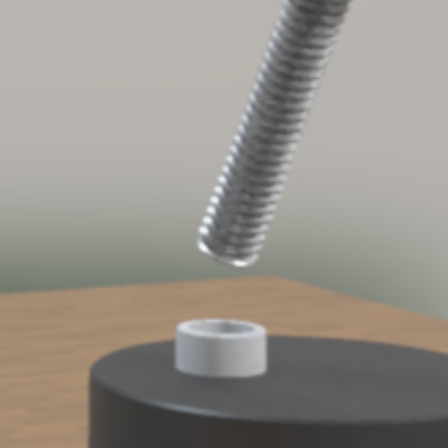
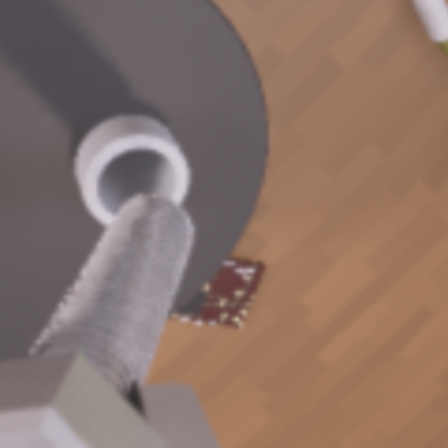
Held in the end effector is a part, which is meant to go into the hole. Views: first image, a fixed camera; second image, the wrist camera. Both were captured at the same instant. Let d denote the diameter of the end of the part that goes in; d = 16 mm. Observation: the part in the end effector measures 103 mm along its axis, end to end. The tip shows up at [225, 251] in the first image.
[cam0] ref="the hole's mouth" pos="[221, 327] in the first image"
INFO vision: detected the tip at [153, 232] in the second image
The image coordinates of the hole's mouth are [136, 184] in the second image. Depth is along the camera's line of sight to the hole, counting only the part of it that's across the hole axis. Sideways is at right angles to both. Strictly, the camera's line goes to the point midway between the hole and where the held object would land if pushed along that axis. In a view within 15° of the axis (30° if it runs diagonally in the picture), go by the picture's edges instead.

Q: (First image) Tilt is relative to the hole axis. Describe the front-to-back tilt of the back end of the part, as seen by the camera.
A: Leaning toward the camera
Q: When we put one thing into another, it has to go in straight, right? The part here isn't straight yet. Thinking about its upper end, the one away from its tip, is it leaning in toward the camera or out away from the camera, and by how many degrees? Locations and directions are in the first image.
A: In toward the camera, 18 degrees.
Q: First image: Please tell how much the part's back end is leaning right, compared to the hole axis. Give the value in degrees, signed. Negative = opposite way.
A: 17
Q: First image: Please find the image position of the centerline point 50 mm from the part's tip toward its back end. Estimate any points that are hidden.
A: [289, 75]
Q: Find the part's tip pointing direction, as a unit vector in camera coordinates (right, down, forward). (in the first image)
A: [-0.29, 0.91, 0.30]
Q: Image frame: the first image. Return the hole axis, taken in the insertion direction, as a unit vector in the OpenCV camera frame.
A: [-0.02, 1.00, -0.03]
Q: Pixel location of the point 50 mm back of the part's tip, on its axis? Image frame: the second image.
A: [104, 333]
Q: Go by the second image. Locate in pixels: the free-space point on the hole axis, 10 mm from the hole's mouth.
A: [147, 208]
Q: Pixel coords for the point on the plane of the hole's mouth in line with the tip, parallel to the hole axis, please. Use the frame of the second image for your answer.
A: [133, 186]
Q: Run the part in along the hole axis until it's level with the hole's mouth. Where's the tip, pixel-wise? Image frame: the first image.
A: [224, 327]
